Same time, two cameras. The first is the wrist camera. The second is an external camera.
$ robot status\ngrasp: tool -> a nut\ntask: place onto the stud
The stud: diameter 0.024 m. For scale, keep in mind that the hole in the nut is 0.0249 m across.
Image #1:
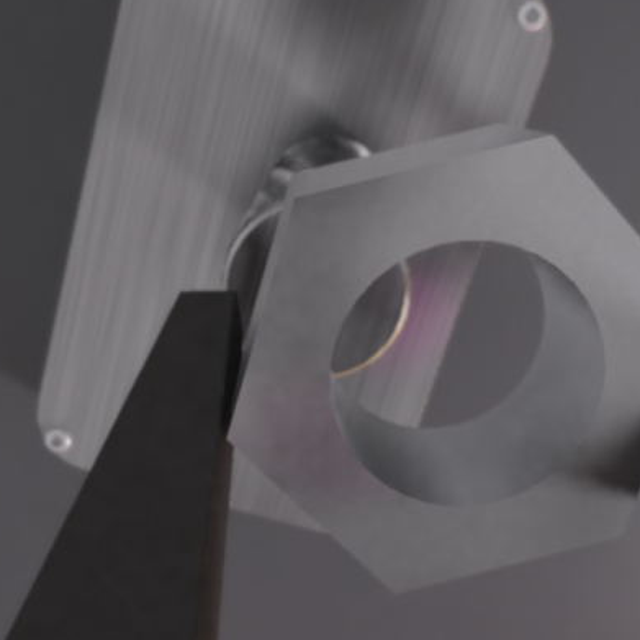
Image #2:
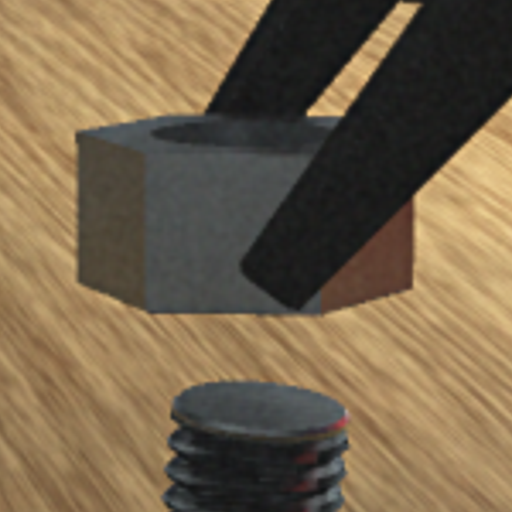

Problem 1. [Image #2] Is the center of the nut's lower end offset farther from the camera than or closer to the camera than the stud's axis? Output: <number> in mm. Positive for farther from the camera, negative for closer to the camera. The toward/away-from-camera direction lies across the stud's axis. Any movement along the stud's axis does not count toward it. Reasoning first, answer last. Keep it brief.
Image #2: leading end at (244, 287), stud at (261, 404)
Image #1: leading end at (433, 321), stud at (315, 293)
Let g be the gap along the axis, d the offset away from image #2's camera, and s the offset to the right in image #2
s ≈ -3.5 mm
In image #2 it looks 15.2 mm out along the axis: 0.96 g + 0.28 d = 15.2
In image #1 it looks 13.2 mm across the axis (right is positive): 1.0 d - 0.08 s = 13.2
Solving: g = 12.1 mm, d = 12.9 mm
Answer: 12.9
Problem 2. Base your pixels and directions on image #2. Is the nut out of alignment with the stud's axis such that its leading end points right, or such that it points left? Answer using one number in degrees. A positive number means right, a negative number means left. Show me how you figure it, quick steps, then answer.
Leading end at (244, 287)
20 mm back along its center line: (245, 136)
If it were straight, that would be at (257, 138)
The difference has a component of 13.1 px left
At about 7.68 px/mm, that's 13.1 / 7.68 = 1.7 mm
Its rear end leans asin(1.7 / 20) = 5° that way, so its leading end points right
Answer: 5
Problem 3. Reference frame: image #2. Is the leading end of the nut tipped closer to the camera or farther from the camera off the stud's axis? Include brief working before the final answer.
Leading end at (244, 287)
20 mm back along its center line: (245, 136)
If it were straight, that would be at (257, 138)
The difference has a component of 2.0 px farther from the camera
At about 1.54 px/mm, that's 2.0 / 1.54 = 1.3 mm
Its rear end leans asin(1.3 / 20) = 4° that way, so its leading end points closer to the camera
Answer: closer
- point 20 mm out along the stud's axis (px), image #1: (307, 349)
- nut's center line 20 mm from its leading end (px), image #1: (468, 377)
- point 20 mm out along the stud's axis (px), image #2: (275, 254)
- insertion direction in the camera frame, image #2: [-0.09, 0.97, 0.24]
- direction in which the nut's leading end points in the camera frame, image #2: [-0.01, 0.98, 0.18]
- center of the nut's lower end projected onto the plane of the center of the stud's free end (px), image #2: (237, 375)
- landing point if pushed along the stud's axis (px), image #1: (426, 290)
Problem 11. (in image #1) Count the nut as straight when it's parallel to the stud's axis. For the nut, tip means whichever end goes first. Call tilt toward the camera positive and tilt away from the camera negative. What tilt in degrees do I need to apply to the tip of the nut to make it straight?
+4°
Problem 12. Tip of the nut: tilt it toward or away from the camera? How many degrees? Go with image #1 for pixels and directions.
Toward, 4°
